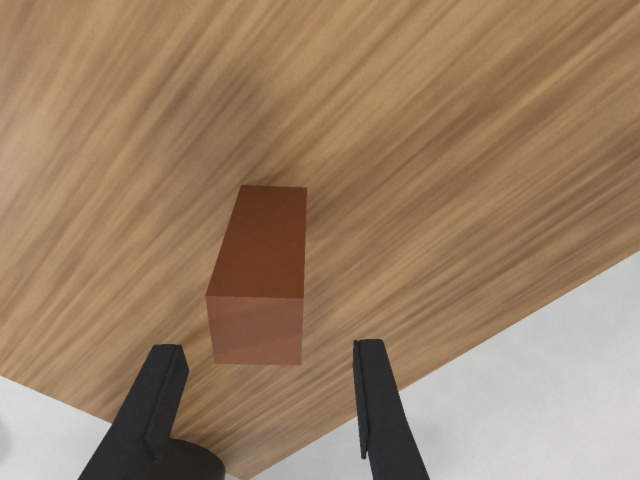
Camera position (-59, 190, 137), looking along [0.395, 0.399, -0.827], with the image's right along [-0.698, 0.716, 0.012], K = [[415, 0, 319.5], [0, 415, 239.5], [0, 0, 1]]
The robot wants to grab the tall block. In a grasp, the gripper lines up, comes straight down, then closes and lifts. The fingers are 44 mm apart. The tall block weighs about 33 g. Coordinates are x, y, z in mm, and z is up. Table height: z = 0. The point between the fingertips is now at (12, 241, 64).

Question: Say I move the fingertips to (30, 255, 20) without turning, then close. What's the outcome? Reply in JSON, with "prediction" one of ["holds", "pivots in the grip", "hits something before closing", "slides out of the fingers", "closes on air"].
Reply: {"prediction": "closes on air"}
